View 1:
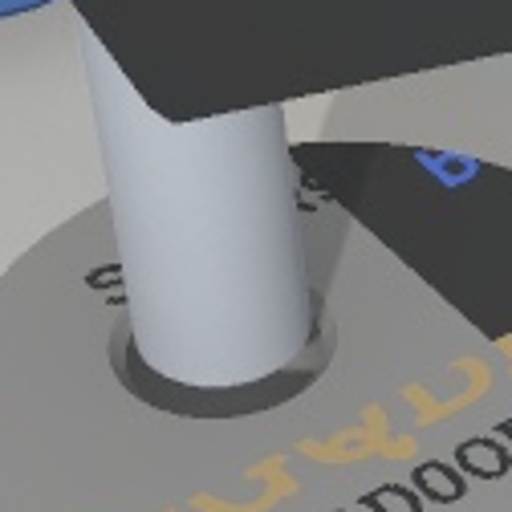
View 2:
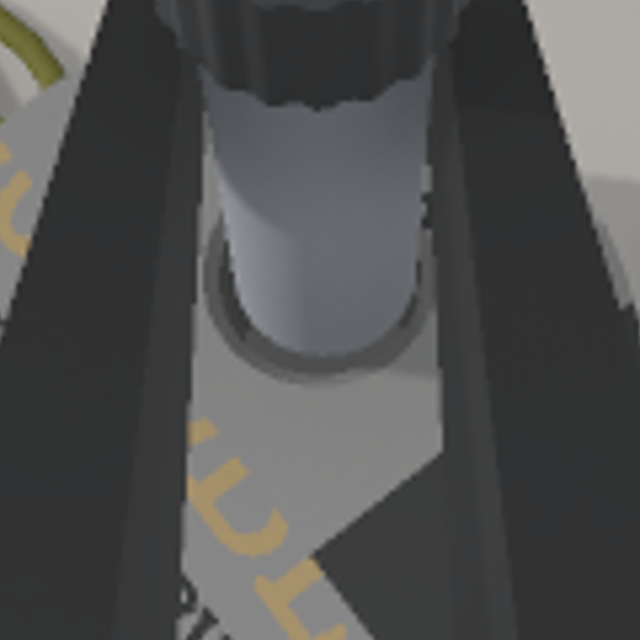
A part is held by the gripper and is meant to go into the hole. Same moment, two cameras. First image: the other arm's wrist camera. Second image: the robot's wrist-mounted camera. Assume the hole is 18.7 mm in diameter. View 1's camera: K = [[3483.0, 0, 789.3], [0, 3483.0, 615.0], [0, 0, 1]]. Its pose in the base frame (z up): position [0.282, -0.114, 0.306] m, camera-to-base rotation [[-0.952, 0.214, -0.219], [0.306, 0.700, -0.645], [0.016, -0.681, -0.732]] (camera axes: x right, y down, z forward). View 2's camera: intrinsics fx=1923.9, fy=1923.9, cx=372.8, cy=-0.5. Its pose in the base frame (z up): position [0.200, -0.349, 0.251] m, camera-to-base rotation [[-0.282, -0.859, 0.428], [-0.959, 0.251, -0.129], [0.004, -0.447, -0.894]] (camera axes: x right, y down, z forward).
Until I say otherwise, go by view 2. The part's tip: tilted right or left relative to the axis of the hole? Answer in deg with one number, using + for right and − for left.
0
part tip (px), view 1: (224, 334)
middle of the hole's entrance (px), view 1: (223, 339)
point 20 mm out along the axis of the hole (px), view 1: (200, 175)
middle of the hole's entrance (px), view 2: (319, 271)
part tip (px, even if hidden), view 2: (325, 271)
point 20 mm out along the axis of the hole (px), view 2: (314, 193)
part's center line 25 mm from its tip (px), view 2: (321, 166)
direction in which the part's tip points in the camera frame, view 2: [-0.01, 0.46, 0.89]
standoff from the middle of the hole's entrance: 0.3 mm
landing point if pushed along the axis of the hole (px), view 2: (325, 272)
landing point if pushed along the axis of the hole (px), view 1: (224, 336)
